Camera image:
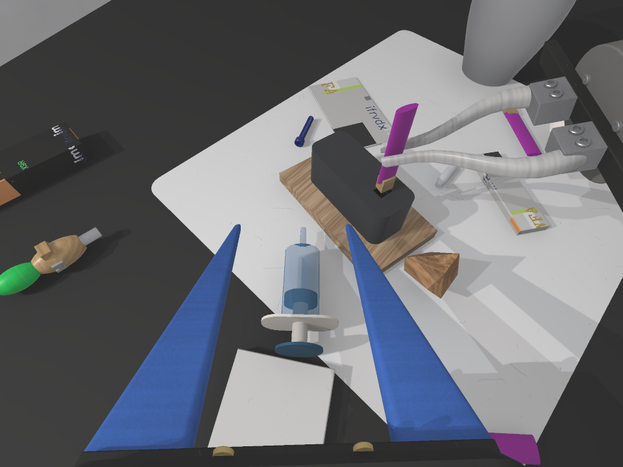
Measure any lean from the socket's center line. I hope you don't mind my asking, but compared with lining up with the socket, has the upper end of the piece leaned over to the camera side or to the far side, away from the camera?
Camera side
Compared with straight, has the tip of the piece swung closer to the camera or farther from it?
farther
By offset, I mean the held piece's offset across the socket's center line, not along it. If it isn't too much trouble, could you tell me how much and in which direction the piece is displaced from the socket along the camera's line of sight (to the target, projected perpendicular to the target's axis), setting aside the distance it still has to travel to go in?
1.5 mm away from the camera
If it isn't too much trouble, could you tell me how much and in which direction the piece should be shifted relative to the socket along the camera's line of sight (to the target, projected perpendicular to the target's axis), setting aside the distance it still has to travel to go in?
1.5 mm toward the camera
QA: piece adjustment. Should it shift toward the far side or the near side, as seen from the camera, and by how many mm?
Near side, 1.5 mm
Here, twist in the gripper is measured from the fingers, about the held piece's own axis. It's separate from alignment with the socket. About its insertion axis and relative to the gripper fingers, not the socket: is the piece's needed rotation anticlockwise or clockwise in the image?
clockwise
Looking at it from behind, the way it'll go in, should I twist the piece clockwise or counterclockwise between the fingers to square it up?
clockwise
